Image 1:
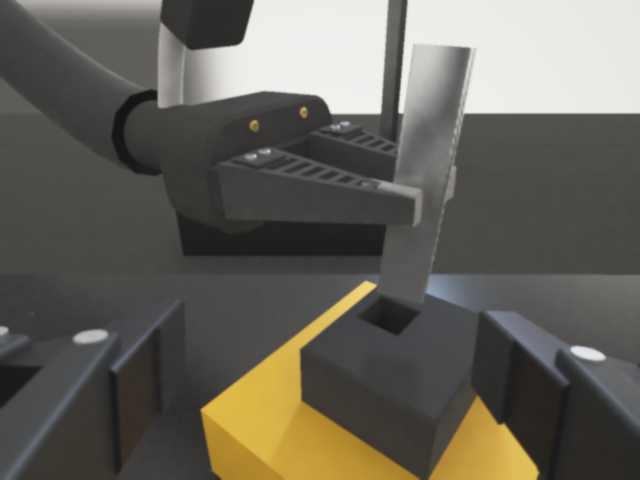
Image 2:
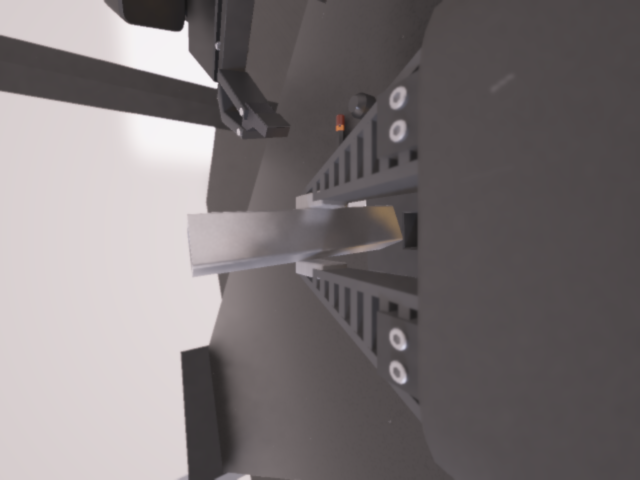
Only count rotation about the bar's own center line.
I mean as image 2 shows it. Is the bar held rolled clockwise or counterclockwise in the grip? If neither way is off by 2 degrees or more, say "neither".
counterclockwise

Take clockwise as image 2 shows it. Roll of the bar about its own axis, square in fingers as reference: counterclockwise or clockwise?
counterclockwise

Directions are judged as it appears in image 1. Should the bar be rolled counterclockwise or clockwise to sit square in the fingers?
clockwise
